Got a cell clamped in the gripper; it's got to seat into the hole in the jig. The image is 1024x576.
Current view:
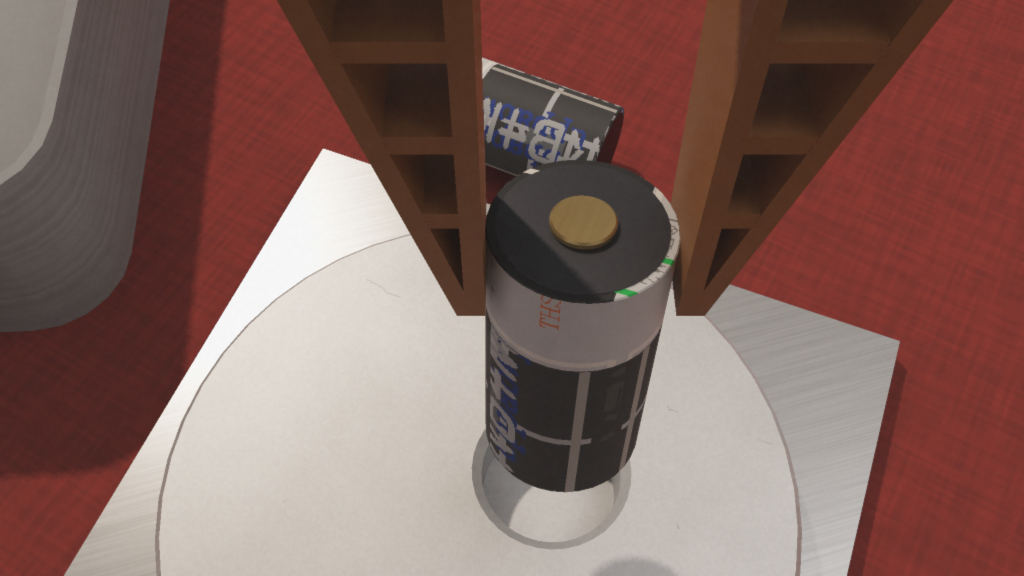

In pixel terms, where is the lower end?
(561, 424)
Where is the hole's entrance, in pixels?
(551, 469)
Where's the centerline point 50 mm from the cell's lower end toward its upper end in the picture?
(583, 225)
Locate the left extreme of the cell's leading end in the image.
(486, 414)
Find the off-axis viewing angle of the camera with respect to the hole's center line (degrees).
19.8 degrees
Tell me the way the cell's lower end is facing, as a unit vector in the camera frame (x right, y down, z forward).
[-0.02, 0.63, 0.77]
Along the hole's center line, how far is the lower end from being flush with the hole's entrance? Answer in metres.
0.037 m
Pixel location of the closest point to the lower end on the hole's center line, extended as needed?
(561, 396)
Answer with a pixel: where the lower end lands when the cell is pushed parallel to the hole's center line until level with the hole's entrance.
(551, 494)
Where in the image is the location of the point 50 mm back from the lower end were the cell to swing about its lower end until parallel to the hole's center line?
(582, 277)
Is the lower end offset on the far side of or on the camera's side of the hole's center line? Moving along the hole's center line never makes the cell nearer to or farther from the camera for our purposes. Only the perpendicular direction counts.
camera's side
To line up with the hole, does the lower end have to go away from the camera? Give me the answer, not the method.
yes
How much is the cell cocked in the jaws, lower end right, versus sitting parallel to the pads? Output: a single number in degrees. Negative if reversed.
-1.2
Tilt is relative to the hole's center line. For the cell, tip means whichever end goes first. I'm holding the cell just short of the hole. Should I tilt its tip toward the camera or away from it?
Away from the camera.
